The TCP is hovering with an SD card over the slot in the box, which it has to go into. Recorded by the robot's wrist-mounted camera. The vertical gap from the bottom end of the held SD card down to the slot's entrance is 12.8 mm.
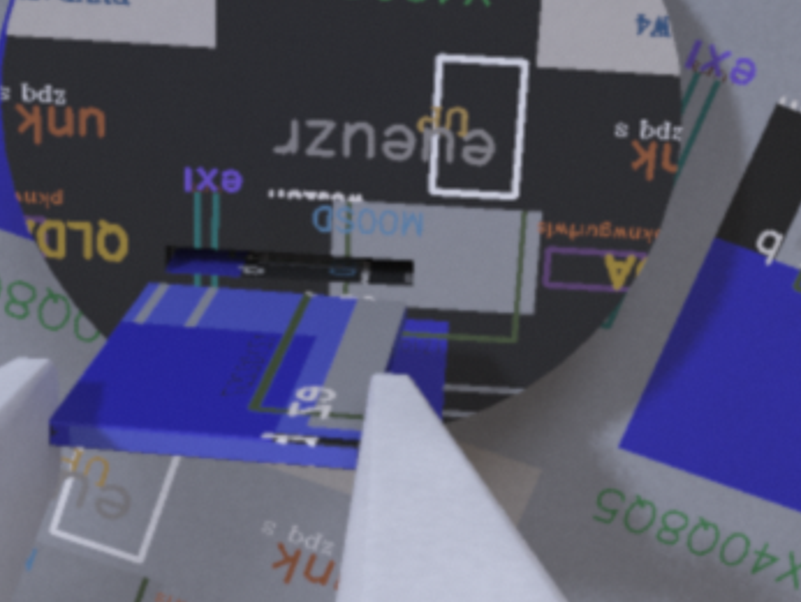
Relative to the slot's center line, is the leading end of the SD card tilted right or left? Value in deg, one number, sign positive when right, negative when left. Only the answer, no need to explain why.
5
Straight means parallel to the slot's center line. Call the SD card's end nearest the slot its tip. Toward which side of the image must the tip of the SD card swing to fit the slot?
Left
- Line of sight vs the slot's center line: 20°
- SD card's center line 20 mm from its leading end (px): (234, 385)
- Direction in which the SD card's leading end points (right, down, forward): [0.10, -0.37, 0.92]
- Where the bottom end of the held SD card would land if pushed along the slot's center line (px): (290, 257)
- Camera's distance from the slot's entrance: 17.7 cm
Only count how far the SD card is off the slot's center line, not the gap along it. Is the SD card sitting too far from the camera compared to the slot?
No
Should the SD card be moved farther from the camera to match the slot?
Yes
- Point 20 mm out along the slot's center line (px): (268, 340)
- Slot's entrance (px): (289, 266)
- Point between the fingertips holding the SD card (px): (214, 423)
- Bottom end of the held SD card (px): (277, 302)
